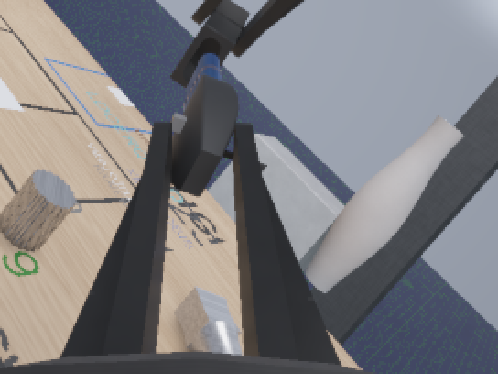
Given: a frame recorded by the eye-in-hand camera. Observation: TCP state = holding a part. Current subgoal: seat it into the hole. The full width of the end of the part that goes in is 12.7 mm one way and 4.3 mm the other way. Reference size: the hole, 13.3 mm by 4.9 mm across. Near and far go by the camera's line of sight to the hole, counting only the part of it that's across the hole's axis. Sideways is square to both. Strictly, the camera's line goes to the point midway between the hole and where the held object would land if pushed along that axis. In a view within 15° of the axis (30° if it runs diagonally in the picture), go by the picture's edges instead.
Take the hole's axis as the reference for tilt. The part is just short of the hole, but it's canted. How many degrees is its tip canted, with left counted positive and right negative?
+14.0°
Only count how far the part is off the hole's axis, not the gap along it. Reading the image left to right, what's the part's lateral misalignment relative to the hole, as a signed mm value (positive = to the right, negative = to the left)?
+1.7 mm
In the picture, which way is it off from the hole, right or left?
right
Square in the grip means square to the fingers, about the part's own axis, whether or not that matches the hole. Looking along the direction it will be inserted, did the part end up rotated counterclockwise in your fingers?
No
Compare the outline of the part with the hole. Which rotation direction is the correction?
Clockwise
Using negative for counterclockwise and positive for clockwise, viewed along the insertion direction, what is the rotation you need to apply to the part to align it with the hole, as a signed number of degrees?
+6.7°
